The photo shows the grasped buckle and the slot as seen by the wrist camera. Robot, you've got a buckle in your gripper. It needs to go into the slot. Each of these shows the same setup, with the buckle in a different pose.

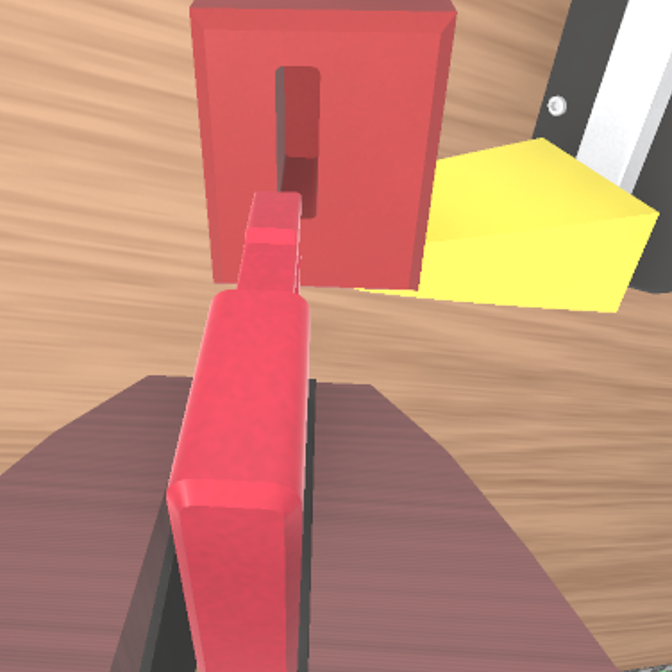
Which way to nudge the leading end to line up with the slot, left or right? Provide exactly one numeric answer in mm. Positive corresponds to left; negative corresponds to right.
-1

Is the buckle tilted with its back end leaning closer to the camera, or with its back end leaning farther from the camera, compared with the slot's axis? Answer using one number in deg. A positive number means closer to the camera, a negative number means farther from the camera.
0

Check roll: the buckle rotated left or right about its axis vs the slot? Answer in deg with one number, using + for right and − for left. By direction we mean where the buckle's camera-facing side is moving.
0

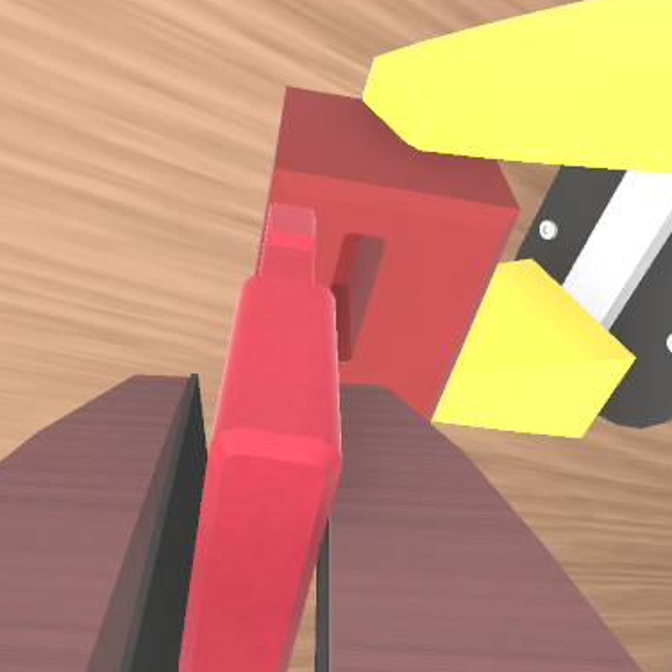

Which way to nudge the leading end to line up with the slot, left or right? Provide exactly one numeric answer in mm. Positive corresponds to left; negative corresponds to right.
-9

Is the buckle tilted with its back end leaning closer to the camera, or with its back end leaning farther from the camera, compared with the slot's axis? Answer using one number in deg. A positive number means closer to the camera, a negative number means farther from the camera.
6

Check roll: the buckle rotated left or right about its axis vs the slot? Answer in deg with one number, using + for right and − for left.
-1

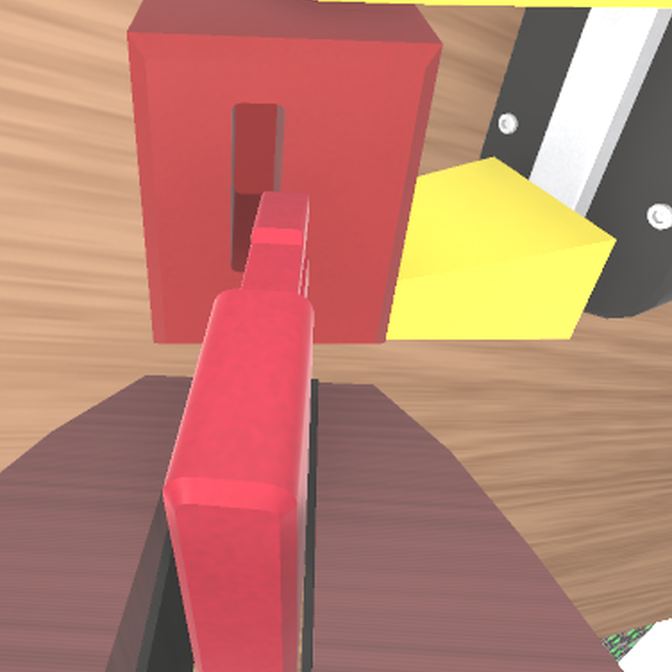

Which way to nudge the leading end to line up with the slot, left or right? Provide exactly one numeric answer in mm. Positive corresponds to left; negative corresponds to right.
3

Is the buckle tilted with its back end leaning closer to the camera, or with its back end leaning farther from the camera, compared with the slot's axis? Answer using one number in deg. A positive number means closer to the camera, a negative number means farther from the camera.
1

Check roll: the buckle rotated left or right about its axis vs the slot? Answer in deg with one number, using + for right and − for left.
-3
